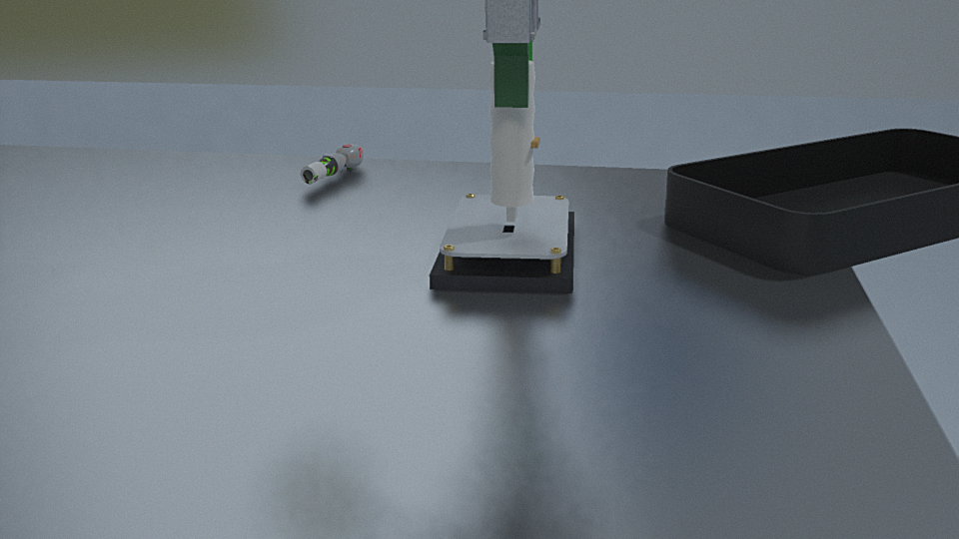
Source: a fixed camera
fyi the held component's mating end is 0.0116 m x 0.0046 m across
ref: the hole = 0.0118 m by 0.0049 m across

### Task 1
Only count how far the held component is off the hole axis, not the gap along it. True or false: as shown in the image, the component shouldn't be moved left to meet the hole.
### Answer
False
